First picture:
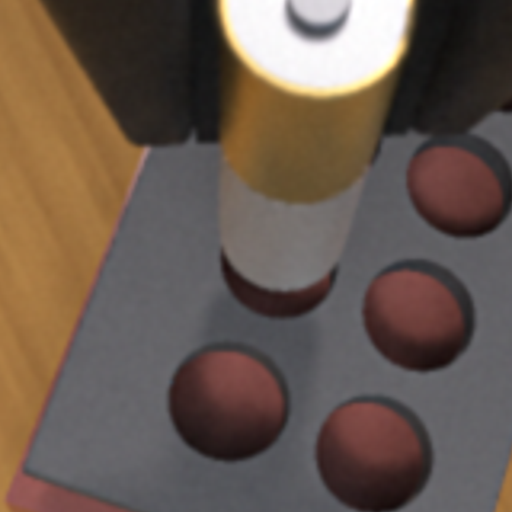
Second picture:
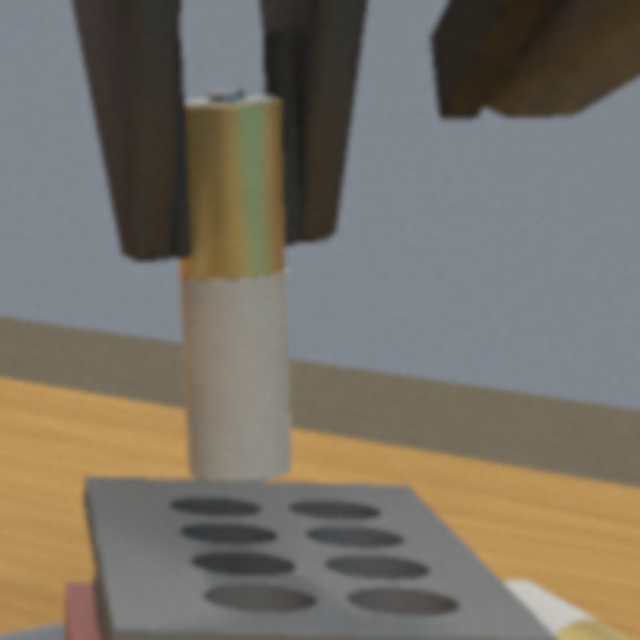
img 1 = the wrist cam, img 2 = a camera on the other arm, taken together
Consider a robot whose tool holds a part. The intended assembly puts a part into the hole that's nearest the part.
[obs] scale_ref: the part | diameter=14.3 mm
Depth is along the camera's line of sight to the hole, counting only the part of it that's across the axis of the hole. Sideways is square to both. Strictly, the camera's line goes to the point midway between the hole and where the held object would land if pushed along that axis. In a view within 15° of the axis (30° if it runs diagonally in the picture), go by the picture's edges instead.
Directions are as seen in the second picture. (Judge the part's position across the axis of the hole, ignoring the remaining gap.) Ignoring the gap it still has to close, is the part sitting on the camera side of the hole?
Yes
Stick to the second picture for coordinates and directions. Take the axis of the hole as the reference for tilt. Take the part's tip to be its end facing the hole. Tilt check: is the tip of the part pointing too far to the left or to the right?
right
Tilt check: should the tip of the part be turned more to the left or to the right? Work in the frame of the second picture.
left
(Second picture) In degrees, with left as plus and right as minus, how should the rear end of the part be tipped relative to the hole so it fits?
-5°
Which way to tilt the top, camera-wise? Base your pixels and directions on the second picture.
Away from the camera.
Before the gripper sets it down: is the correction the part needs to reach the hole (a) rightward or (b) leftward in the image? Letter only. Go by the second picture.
a
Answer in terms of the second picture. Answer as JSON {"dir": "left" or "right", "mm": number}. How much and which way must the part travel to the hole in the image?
{"dir": "right", "mm": 1}
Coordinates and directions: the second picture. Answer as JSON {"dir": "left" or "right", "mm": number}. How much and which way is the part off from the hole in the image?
{"dir": "left", "mm": 1}
